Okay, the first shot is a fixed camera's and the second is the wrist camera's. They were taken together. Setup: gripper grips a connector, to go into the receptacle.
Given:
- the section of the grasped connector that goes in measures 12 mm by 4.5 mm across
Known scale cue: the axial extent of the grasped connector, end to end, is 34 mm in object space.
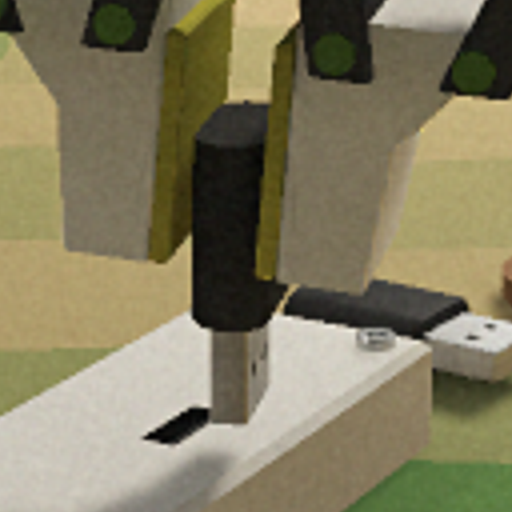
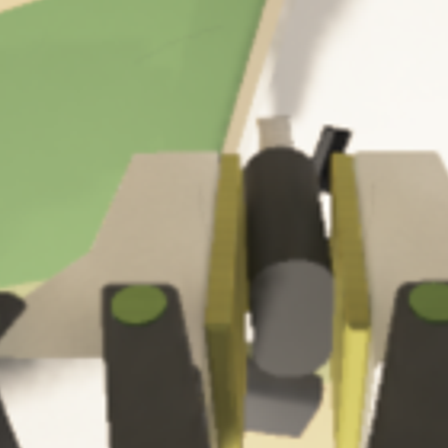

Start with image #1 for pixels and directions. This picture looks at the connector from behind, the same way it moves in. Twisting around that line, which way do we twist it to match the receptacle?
Clockwise.
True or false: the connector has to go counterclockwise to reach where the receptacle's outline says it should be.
False.
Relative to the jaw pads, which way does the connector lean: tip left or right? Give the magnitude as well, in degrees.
4.0° right
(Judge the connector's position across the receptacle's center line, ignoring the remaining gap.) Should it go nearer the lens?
No
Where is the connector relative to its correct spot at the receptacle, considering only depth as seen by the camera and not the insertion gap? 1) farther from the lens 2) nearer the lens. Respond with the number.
2
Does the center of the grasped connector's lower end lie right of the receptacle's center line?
yes
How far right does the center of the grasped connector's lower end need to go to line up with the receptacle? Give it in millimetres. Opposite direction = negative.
-6.5
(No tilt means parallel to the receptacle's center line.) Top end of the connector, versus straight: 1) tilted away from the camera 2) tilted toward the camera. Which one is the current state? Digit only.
2
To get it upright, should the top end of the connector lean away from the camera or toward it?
away
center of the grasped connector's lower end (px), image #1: (240, 404)
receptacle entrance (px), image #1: (184, 425)
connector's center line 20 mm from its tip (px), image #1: (241, 238)
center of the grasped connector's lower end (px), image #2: (273, 152)
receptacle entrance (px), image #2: (326, 160)
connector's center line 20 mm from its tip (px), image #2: (284, 242)
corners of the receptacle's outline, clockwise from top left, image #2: (323, 123), (354, 130), (329, 195), (299, 189)
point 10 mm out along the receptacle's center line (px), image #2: (334, 202)
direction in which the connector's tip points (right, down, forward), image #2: [-0.07, -0.63, 0.77]
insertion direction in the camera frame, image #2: [-0.08, -0.67, 0.74]
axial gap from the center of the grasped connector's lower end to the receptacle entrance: 5.3 mm
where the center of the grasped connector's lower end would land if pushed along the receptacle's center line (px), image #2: (271, 131)
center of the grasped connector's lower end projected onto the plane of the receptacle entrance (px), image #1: (239, 448)
